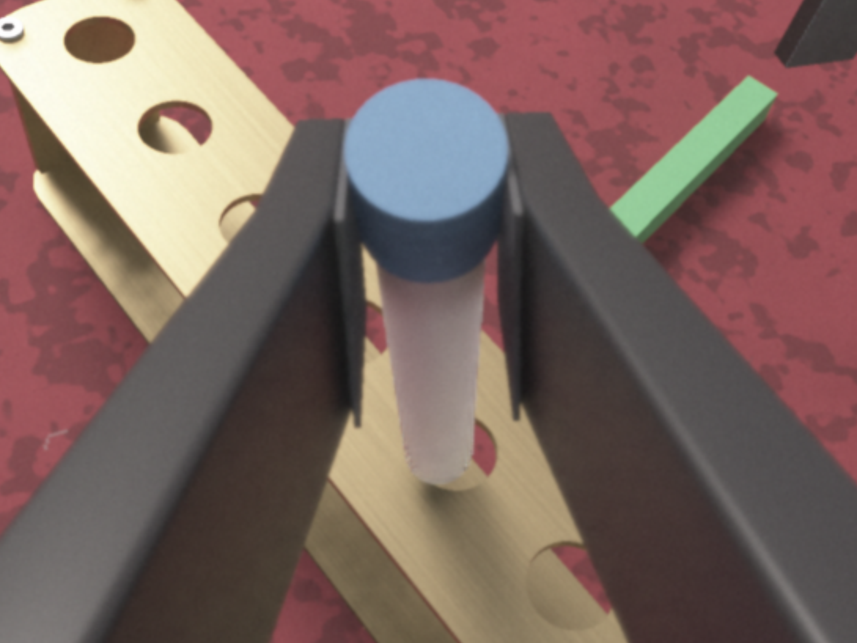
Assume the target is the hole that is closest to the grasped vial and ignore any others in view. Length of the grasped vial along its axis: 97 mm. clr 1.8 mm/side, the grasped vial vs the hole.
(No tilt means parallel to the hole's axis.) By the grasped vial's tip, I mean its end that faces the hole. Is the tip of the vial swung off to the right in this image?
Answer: Yes.
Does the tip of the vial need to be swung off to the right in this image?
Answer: No.
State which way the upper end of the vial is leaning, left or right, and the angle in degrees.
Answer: Left, 3 degrees
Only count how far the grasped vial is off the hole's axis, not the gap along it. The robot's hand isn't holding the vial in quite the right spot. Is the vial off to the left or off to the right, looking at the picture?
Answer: It's off to the left.
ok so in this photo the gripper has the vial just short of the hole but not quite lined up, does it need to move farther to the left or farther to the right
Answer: farther to the right
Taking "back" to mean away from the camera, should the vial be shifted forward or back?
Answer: back
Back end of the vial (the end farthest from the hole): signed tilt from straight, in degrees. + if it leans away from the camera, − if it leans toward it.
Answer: -13°
